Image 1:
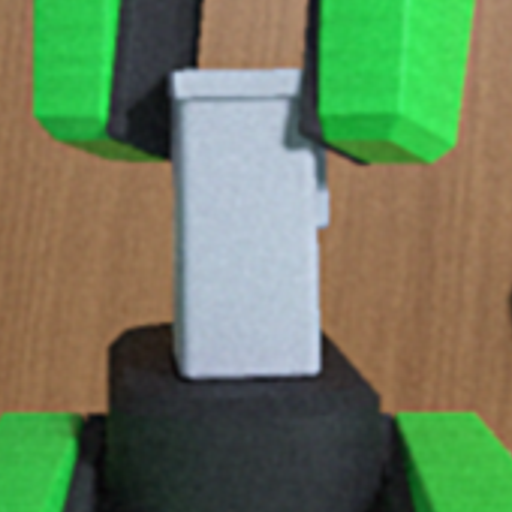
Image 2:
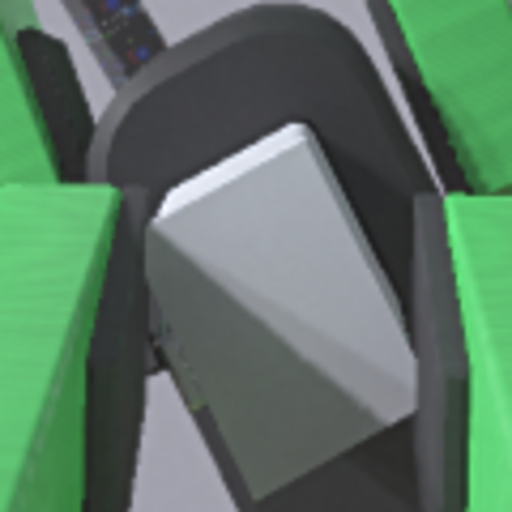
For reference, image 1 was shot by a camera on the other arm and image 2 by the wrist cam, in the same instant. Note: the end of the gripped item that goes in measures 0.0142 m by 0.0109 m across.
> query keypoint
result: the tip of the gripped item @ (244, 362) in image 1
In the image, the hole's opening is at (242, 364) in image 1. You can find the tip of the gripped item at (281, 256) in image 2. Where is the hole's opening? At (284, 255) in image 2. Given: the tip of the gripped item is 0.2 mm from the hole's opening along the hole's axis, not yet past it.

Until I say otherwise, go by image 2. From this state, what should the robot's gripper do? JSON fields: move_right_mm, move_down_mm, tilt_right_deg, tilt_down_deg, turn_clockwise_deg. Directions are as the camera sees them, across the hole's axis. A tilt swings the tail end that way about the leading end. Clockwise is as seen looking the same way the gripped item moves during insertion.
{"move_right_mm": 0.2, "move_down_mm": 0.0, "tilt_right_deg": 0, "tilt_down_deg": 0, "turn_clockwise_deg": 0}
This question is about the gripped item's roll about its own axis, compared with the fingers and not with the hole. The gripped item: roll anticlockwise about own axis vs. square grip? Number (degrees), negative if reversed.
29.2
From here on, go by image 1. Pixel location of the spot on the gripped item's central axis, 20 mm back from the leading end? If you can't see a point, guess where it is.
(240, 113)
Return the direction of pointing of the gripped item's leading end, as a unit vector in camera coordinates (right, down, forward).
[0.02, 0.99, -0.15]
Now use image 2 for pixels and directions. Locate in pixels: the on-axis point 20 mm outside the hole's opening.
(281, 306)
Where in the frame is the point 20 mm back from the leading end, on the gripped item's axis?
(280, 307)
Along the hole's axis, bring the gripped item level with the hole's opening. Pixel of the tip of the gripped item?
(281, 255)
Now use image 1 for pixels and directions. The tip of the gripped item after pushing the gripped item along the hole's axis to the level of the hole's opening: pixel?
(244, 364)
